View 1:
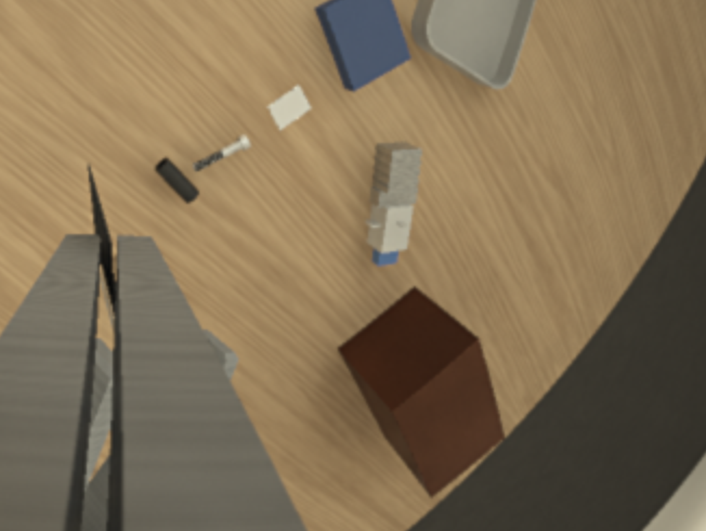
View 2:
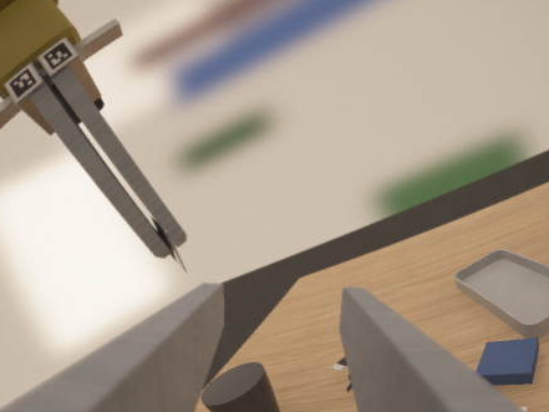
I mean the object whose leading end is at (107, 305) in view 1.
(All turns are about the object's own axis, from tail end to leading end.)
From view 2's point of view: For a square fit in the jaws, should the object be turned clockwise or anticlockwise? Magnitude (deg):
13.3 degrees anticlockwise
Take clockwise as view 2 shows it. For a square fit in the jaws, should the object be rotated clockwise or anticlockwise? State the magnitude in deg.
13.3 degrees anticlockwise
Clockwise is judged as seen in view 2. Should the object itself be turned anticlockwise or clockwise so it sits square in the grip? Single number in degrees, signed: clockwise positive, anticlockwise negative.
-13.3
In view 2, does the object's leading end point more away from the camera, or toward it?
Toward
